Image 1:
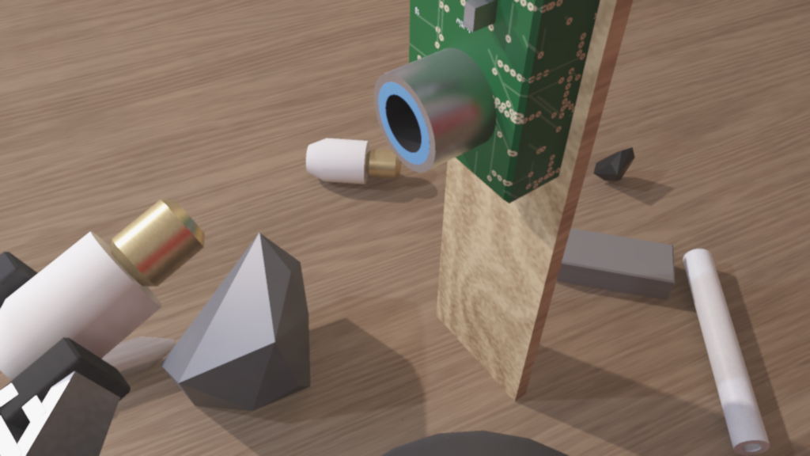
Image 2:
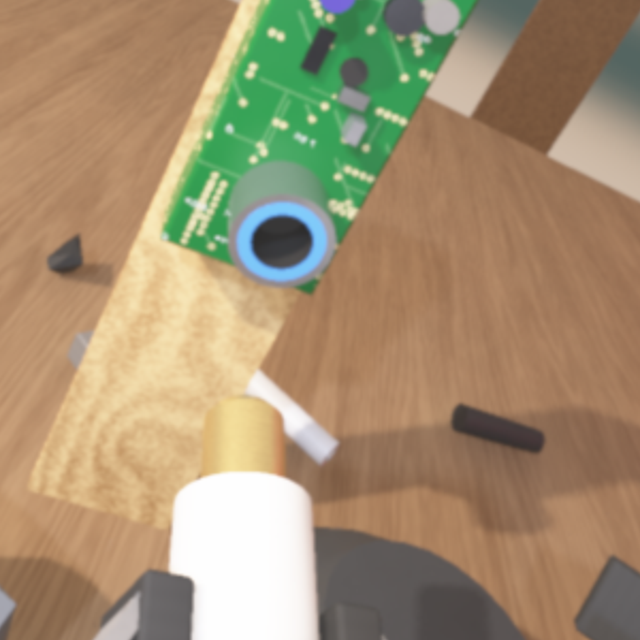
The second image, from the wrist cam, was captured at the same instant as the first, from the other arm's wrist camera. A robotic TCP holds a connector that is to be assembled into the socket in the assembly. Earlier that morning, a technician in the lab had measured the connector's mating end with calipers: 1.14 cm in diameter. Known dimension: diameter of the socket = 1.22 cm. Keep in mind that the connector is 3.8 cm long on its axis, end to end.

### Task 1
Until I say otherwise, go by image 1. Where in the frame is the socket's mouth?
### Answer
(403, 124)
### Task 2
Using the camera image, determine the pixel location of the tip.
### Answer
(189, 217)
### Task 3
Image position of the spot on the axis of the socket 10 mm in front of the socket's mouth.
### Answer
(360, 143)
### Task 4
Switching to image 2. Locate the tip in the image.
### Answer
(244, 410)
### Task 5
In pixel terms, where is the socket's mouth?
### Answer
(281, 242)
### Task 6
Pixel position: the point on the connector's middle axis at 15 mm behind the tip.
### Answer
(243, 513)
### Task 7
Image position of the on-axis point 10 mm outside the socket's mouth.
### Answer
(284, 270)
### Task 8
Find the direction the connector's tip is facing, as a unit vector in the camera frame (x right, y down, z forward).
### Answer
[-0.02, -0.67, 0.74]
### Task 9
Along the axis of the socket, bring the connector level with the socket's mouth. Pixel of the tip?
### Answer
(244, 253)
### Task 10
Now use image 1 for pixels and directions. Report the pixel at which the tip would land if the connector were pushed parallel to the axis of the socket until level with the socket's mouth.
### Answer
(387, 129)
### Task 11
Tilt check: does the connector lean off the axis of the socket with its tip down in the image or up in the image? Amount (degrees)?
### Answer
16° up
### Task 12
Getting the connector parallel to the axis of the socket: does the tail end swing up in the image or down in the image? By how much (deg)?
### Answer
16° up
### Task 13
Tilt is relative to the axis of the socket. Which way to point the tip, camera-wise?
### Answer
Away from the camera.
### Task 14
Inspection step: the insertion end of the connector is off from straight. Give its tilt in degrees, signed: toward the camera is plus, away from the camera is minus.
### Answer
7°
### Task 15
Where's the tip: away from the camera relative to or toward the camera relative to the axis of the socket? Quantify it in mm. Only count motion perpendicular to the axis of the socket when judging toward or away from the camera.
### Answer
7.5 mm away
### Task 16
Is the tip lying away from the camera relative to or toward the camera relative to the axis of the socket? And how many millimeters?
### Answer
7.5 mm away
